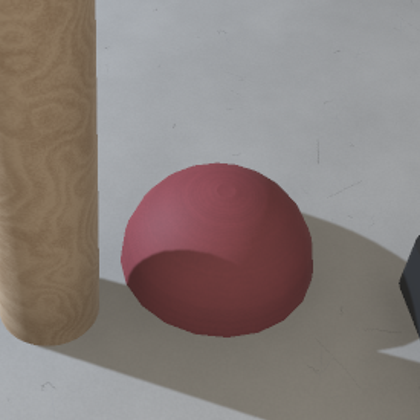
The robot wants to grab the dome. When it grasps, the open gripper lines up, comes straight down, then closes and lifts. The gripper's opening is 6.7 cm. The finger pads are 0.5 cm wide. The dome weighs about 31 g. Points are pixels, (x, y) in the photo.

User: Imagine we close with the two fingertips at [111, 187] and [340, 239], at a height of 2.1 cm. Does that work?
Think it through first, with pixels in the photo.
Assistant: Way in: clear.
The fingers overlap it by 0.8 cm from their tips.
They meet a corner or a slope.
That's too steep for friction to hold.
Answer: No.
